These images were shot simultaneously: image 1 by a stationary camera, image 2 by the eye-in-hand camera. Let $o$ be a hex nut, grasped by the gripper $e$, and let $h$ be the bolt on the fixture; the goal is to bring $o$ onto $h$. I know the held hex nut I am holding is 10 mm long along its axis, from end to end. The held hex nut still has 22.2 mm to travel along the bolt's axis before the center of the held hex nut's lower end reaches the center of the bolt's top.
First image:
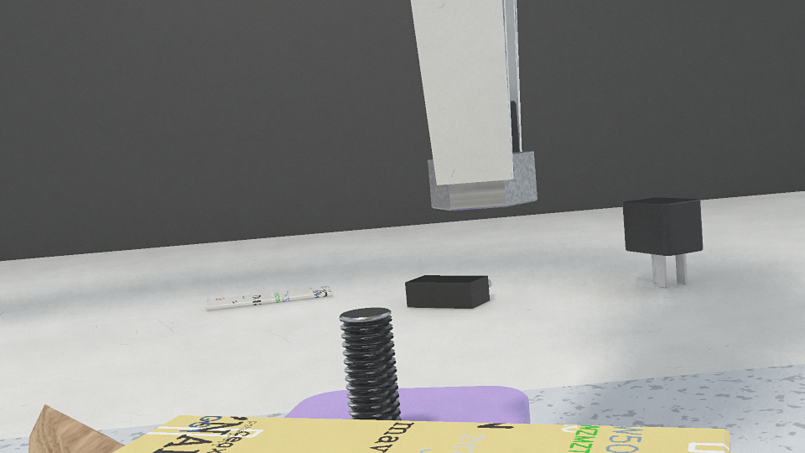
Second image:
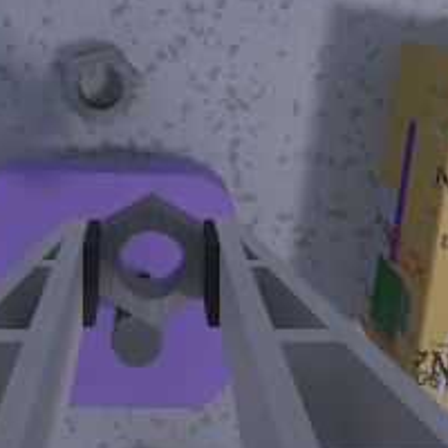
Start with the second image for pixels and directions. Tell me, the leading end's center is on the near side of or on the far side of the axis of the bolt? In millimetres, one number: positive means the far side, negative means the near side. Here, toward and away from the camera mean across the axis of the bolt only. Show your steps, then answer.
The second image: leading end at (151, 247), bolt at (136, 342)
The first image: leading end at (483, 204), bolt at (365, 312)
Let g be the gap along the axis, d the offset away from the second image's camera, and s the offset to the right in the second image
s ≈ 2.6 mm
In the second image it looks -17.3 mm out along the axis: 0.4 g + 0.92 d - 0.01 s = -17.3
In the first image it looks 19.9 mm out along the axis: 0.98 g + 0.05 d - 0.18 s = 19.9
Solving: g = 22.2 mm, d = -28.4 mm
Final answer: -28.4
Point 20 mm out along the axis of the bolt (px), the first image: (356, 222)
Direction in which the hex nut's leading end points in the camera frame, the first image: [0.09, 0.99, 0.10]
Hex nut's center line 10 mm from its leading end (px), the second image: (151, 265)
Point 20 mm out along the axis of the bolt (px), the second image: (134, 386)
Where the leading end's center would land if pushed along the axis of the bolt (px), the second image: (151, 216)
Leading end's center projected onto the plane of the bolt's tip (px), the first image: (492, 309)
